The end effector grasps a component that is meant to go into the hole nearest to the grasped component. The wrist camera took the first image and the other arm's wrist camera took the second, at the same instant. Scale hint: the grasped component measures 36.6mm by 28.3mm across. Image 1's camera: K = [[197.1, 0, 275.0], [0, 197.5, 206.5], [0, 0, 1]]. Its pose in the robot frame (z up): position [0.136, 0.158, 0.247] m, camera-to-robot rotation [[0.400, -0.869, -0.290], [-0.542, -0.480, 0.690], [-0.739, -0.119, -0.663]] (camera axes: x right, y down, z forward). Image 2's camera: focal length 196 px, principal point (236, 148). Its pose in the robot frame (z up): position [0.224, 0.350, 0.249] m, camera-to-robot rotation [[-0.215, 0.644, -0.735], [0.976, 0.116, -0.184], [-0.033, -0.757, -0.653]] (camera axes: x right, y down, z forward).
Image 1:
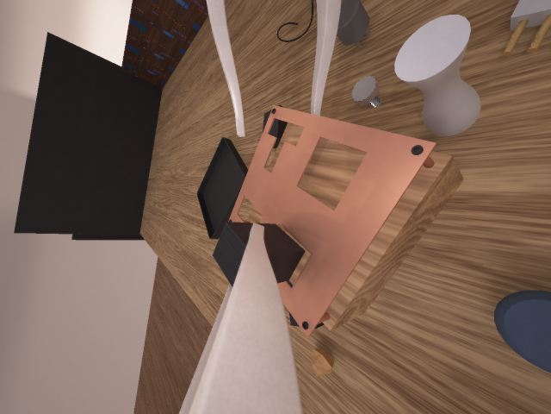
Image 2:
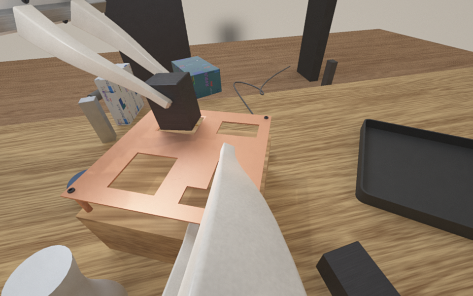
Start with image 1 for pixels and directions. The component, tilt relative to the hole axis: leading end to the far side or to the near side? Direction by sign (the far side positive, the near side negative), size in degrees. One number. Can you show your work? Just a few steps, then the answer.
If it were straight, the component would be seen about 46° from end-on
It's seen about 41° from end-on
Its tail end leans 46 - 41 = 5° to the near side, so its leading end points to the far side
Final answer: 5
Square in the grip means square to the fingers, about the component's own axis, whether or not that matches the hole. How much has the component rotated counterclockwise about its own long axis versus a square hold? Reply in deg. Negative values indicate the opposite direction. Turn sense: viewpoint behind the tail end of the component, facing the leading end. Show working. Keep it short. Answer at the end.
Across its leading end, its midline runs from (275, 263) to (289, 237)
Square in the fingers, that would run from (275, 263) to (289, 237)
So it's rolled about 0°
Final answer: 0
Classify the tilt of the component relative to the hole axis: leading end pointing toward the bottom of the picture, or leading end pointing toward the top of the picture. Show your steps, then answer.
Leading end at (282, 250)
50 mm back along its center line: (230, 256)
If it were straight, that would be at (227, 252)
The difference has a component of 3.3 px toward the bottom of the picture
At about 1.6 px/mm, that's 3.3 / 1.6 = 2.1 mm
Its tail end leans asin(2.1 / 50) = 2° that way, so its leading end points toward the top of the picture
Final answer: up
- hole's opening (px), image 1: (284, 254)
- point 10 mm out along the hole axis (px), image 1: (275, 254)
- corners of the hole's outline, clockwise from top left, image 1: (278, 223), (310, 254), (290, 288), (263, 254)
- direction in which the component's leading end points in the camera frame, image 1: [0.68, 0.09, 0.72]
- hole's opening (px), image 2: (181, 123)
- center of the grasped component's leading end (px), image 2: (181, 123)
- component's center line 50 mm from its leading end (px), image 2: (165, 78)
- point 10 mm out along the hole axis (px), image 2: (179, 115)
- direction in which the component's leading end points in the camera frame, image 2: [0.12, 0.75, 0.65]
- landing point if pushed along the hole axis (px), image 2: (182, 124)
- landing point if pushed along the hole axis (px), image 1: (284, 250)
